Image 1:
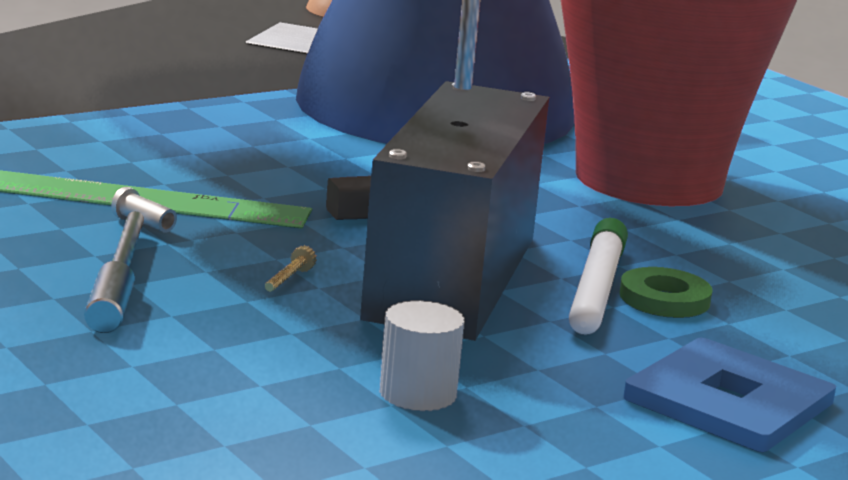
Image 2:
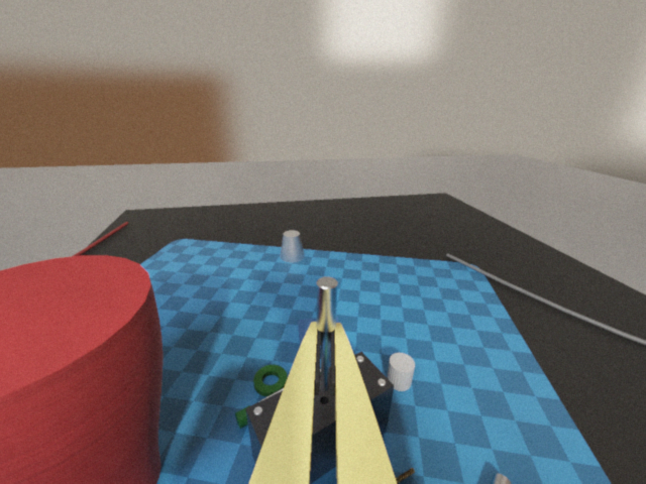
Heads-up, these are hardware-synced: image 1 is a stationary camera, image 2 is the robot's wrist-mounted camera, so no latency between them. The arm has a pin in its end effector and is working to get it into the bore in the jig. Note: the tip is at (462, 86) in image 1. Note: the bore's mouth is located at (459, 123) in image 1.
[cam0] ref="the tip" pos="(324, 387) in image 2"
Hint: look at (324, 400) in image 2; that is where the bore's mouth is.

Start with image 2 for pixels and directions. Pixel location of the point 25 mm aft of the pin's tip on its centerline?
(325, 355)
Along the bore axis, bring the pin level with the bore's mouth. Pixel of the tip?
(324, 400)
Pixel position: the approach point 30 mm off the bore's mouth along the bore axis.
(325, 363)
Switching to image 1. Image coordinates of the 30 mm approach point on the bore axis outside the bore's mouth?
(469, 20)
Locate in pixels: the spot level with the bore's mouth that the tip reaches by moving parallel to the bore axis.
(459, 123)
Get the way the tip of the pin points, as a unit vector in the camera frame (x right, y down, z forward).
[-0.08, 0.93, 0.36]
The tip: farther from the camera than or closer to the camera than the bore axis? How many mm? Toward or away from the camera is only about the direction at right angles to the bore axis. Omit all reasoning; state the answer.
0 mm
